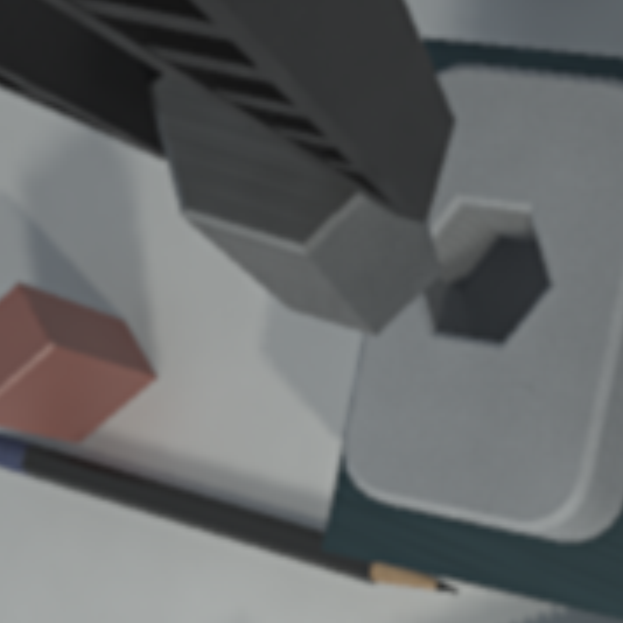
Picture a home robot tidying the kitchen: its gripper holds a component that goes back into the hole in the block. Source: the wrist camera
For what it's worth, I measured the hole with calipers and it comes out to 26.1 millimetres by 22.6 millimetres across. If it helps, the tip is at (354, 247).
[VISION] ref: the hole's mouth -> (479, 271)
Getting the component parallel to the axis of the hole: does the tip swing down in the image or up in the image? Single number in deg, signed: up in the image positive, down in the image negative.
-5

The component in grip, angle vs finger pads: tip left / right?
Left

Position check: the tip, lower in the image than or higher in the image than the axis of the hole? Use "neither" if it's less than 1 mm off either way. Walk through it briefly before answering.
Tip at (354, 247), hole at (479, 271)
Gap along the axis ≈ 49.3 mm
Pushed straight in, it lands at (489, 327)
Its miss has a component of 57.1 px down in the image
Scale that way ≈ 5.84 px/mm
Offset = 57.1 / 5.84 = 9.8 mm
Answer: Lower

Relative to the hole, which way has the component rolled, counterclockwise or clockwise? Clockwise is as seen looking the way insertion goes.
Clockwise
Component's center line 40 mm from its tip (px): (305, 173)
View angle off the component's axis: 13°
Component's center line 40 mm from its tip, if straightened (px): (184, 146)
